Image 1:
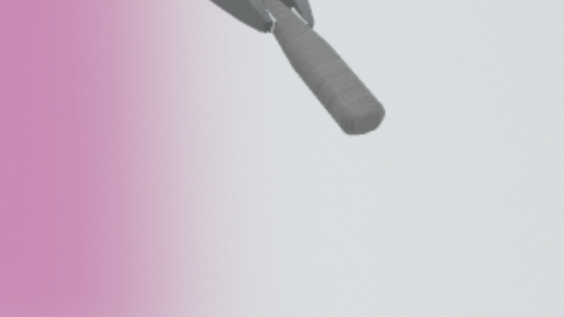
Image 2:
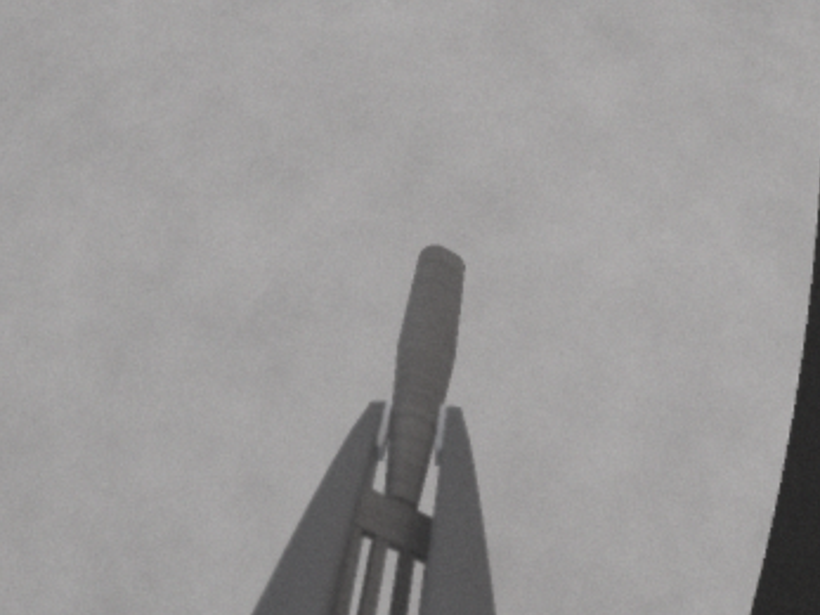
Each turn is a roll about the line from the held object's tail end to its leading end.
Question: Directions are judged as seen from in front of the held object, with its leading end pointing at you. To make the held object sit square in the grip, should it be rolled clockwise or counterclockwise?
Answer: Clockwise

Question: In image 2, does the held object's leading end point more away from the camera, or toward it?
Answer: Away
